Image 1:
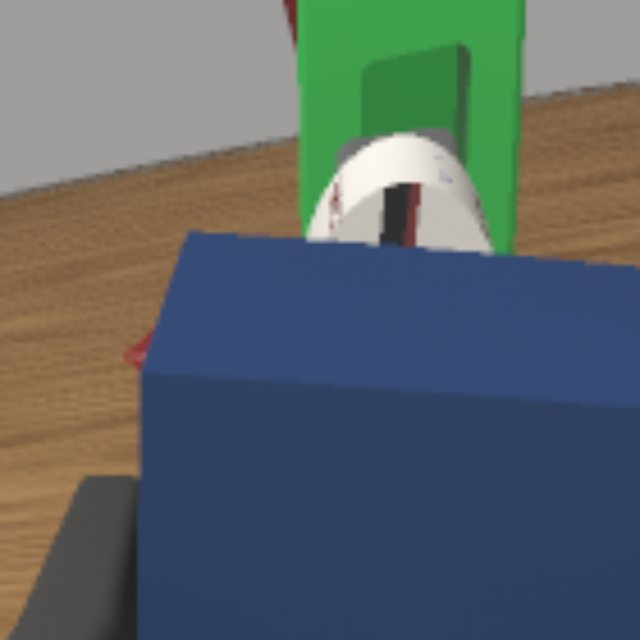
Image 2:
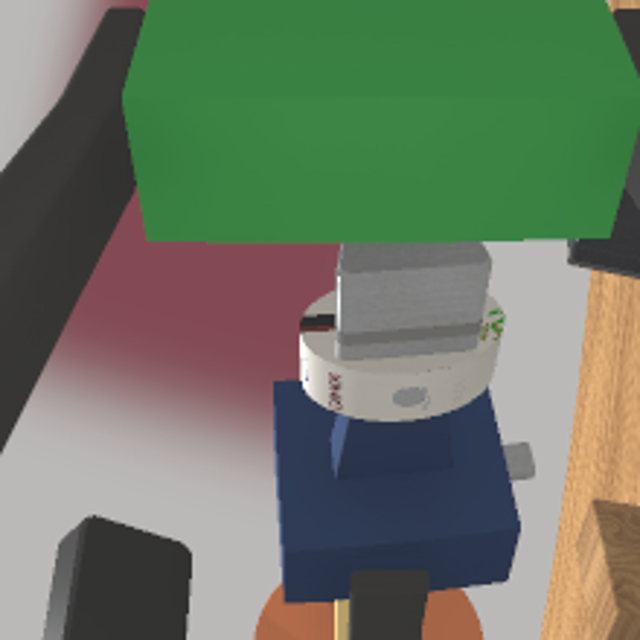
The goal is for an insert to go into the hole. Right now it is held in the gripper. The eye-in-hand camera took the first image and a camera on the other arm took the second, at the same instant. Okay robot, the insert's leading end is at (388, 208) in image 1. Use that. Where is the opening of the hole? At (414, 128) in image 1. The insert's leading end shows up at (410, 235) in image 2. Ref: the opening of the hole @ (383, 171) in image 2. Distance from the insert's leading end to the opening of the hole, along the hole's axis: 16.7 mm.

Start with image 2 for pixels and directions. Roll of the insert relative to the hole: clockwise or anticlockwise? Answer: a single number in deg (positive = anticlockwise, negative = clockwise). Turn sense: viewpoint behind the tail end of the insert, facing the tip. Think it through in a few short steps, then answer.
Across its tip, its midline runs from (338, 240) to (480, 230)
Matched to the hole, that would run from (338, 236) to (481, 234)
So it's rolled about 5° clockwise
Answer: -5
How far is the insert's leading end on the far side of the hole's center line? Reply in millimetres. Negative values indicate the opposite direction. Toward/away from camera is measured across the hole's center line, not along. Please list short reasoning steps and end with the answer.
Image 2: tip at (410, 235), hole at (383, 171)
Image 1: tip at (388, 208), hole at (414, 128)
Let g be the gap along the axis, d the offset away from image 2's camera, and s the offset to the right in image 2
s ≈ 4.4 mm
In image 2 it looks 9.4 mm out along the axis: 0.74 g - 0.67 d + 0.02 s = 9.4
In image 1 it looks -4.6 mm across the axis (right is positive): -1.0 d - 0.06 s = -4.6
Solving: g = 16.5 mm, d = 4.3 mm
Answer: 4.3
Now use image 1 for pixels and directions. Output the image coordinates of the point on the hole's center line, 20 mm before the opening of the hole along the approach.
(422, 182)
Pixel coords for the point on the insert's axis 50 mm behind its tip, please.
(405, 410)
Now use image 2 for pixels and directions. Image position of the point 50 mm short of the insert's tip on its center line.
(394, 417)
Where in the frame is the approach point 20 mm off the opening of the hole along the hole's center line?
(378, 270)
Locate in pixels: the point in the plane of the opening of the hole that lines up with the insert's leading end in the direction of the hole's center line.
(416, 151)
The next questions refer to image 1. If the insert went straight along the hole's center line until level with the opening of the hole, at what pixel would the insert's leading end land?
(384, 162)
